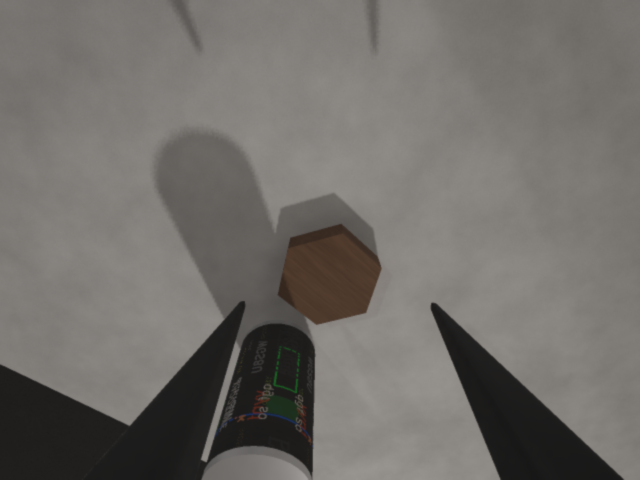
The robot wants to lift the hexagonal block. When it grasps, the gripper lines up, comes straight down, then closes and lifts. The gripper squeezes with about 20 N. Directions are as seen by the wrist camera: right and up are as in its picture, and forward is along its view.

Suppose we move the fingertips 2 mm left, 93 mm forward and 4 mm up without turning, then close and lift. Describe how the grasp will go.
It's held firmly, and lifts cleanly.

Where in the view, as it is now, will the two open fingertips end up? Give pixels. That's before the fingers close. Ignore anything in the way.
[267, 277] and [392, 278]

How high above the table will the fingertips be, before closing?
8 mm

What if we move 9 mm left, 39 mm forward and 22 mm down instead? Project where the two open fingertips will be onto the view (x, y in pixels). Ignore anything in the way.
[244, 327] and [398, 329]

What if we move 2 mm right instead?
[248, 303] and [434, 305]

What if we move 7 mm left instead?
[231, 303] and [416, 305]

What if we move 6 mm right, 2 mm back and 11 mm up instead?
[256, 284] and [443, 285]

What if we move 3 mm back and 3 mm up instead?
[244, 299] and [432, 301]

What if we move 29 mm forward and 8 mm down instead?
[255, 308] and [415, 309]

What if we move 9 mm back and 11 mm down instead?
[241, 328] and [436, 330]
